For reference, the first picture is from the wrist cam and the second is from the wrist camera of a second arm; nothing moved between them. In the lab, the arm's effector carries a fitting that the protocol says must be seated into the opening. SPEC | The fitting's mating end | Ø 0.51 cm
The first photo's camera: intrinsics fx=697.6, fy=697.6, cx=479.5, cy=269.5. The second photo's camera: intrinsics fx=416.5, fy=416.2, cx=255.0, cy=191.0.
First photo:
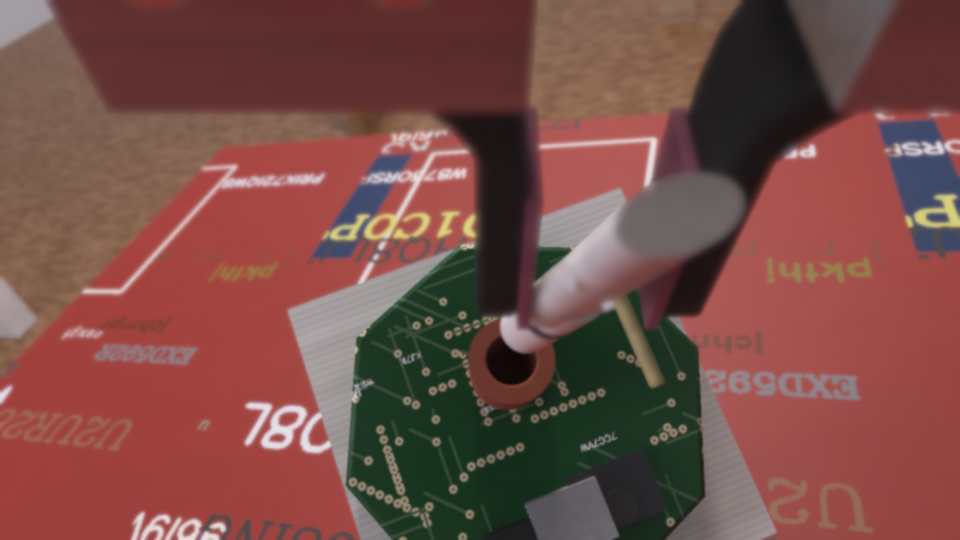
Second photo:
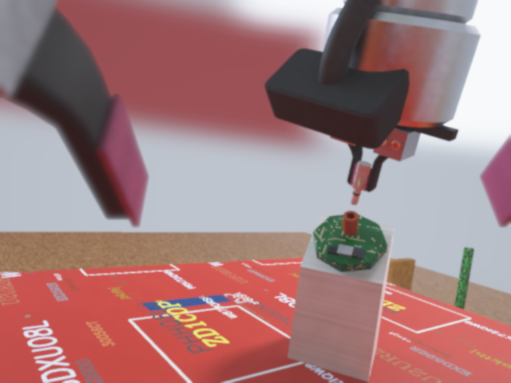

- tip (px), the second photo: (353, 202)
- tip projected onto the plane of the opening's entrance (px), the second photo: (353, 214)
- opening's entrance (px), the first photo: (511, 359)

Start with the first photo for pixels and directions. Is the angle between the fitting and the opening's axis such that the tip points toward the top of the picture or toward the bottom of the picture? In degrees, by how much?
down, 1°

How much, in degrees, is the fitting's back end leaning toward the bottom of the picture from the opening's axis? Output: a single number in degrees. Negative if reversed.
-1
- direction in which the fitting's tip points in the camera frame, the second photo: [-0.02, 0.69, 0.72]
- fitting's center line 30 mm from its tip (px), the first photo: (647, 238)

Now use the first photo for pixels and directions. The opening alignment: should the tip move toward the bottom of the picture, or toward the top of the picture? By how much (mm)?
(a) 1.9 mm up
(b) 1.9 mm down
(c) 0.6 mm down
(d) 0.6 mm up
b

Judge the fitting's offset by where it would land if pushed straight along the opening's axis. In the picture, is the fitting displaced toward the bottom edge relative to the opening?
No

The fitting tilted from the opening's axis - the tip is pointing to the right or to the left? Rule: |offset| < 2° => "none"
left
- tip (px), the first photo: (525, 327)
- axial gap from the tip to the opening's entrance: 10.8 mm
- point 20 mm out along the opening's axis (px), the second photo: (351, 192)
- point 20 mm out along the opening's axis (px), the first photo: (521, 333)
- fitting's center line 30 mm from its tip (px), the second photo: (363, 168)
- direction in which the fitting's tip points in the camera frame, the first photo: [-0.18, 0.25, 0.95]
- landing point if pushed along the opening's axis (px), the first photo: (519, 342)
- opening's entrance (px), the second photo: (350, 215)

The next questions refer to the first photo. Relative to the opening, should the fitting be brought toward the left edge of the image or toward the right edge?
It should be brought toward the left edge.
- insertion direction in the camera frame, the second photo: [0.13, 0.76, 0.64]
